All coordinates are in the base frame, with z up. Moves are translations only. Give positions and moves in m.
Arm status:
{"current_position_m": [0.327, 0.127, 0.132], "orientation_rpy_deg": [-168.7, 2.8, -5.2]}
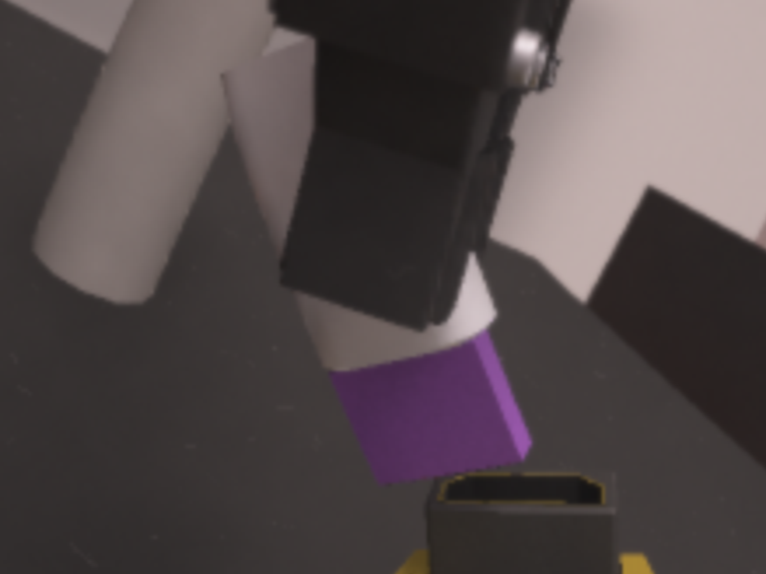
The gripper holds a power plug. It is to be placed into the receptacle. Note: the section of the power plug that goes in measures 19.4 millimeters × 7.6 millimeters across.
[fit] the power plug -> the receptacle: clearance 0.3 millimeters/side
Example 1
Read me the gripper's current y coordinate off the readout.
0.127
